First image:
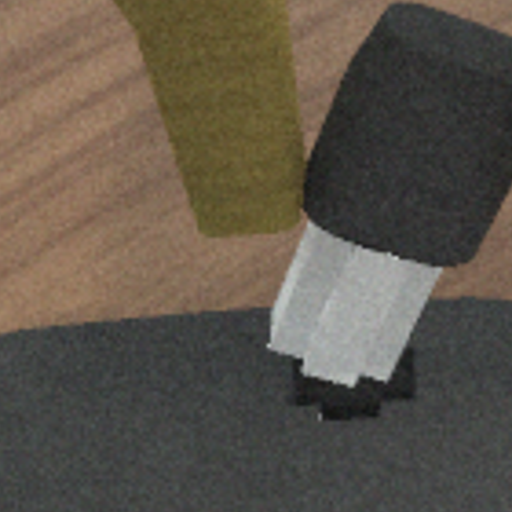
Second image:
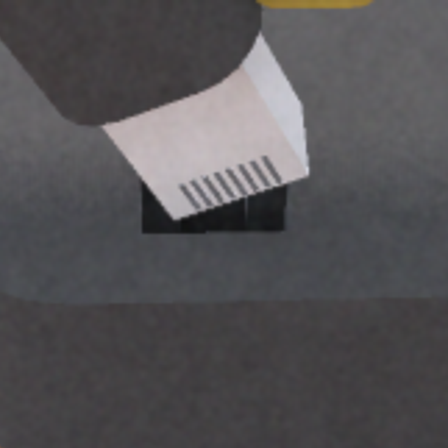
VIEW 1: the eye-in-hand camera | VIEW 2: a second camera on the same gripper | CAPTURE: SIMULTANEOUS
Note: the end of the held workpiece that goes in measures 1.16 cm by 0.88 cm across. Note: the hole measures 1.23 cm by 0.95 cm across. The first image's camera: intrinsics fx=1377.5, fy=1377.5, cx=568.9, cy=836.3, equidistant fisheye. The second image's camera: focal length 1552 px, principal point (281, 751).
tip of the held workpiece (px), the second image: (238, 164)
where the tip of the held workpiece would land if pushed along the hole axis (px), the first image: (332, 375)
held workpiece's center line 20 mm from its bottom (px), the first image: (407, 174)
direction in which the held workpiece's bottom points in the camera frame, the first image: [-0.44, 0.53, 0.73]
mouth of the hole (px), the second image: (216, 199)
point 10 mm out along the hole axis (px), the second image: (216, 100)
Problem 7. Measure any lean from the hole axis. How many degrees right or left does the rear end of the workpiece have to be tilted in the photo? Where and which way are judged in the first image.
25° left.
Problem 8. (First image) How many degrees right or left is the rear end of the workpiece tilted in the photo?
25° right.
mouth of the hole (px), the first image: (350, 375)
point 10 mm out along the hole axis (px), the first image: (341, 300)
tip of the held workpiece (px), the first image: (328, 346)
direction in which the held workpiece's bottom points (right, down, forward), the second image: [0.37, 0.25, 0.90]
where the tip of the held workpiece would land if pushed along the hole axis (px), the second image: (238, 201)
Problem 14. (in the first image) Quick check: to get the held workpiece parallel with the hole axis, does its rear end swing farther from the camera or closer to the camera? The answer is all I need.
closer
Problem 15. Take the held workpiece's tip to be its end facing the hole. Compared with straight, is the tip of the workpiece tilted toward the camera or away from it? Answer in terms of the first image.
The tip is tilted 5° toward the camera.
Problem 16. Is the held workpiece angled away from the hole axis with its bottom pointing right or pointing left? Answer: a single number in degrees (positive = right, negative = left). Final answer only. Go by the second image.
24
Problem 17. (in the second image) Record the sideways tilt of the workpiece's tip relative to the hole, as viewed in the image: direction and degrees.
Right, 24°
